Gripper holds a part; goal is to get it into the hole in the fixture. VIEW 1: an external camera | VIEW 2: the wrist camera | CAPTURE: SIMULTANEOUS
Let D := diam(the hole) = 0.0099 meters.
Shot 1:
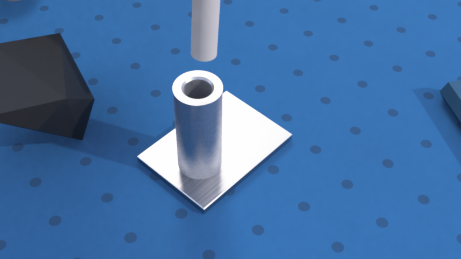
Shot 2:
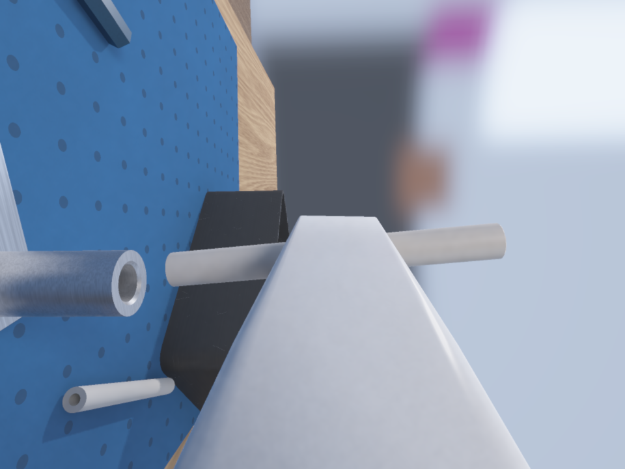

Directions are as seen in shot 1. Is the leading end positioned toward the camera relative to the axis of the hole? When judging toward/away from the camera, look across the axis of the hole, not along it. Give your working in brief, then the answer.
Shot 1: leading end at (203, 53), hole at (197, 87)
Shot 2: leading end at (173, 269), hole at (130, 282)
Let g be the gap along the axis, d the offset away from shot 1's camera, and s the offset to the right in shot 1
s ≈ 2.3 mm
In shot 1 it looks 11.1 mm out along the axis: 0.72 g + 0.69 d = 11.1
In shot 2 it looks 9.6 mm out along the axis: 0.88 g - 0.44 d + 0.17 s = 9.6
Solving: g = 12.2 mm, d = 3.4 mm
Answer: no

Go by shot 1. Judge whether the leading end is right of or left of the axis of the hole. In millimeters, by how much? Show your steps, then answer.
Leading end at (203, 53), hole at (197, 87)
Gap along the axis ≈ 12.2 mm
Pushed straight in, it lands at (204, 80)
Its miss has a component of 6.6 px right
Scale that way ≈ 2.93 px/mm
Offset = 6.6 / 2.93 = 2.3 mm
Answer: 2.3 mm right

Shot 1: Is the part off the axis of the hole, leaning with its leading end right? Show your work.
Leading end at (203, 53)
20 mm back along its center line: (206, 1)
If it were straight, that would be at (202, 3)
The difference has a component of 3.3 px right
At about 3.25 px/mm, that's 3.3 / 3.25 = 1.0 mm
Its back end leans asin(1.0 / 20) = 3° that way, so its leading end points left
Answer: no

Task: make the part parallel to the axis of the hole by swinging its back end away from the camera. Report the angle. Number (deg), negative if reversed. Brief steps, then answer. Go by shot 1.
Leading end at (203, 53)
20 mm back along its center line: (206, 1)
If it were straight, that would be at (202, 3)
The difference has a component of 2.9 px away from the camera
At about 1.96 px/mm, that's 2.9 / 1.96 = 1.5 mm
Its back end leans asin(1.5 / 20) = 4° that way, so its leading end points toward the camera
Answer: -4
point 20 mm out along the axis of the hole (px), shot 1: (196, 41)
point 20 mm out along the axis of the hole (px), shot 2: (206, 282)
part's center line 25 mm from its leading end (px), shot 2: (270, 260)
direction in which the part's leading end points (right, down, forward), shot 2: [-0.99, 0.09, 0.08]
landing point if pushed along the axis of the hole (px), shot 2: (126, 269)

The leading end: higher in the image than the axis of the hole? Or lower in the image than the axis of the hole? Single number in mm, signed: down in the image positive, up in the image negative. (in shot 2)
-3.3

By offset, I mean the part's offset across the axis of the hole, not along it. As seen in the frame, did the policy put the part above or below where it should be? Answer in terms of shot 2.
Above
